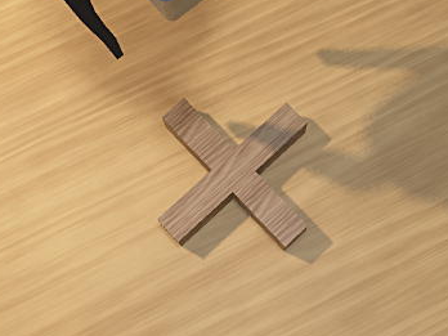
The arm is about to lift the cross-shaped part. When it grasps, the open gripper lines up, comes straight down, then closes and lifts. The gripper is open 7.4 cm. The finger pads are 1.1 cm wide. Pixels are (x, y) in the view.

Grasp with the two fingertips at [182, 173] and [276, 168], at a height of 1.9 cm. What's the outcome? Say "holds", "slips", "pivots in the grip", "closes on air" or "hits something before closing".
holds
